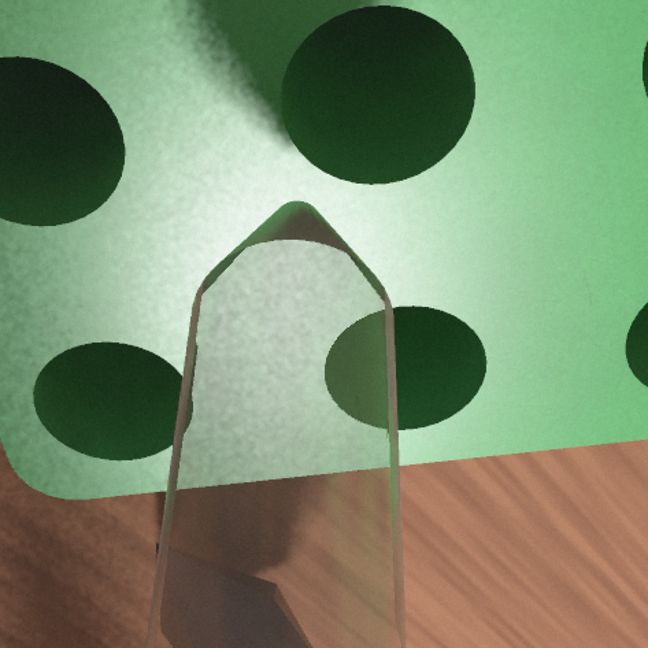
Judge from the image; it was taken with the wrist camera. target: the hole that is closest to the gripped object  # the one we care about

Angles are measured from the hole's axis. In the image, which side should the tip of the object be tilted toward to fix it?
Left

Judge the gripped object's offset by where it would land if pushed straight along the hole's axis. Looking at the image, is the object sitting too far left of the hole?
Yes

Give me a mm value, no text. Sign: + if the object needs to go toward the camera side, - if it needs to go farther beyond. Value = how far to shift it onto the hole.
10.4

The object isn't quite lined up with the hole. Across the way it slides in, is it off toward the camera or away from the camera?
away
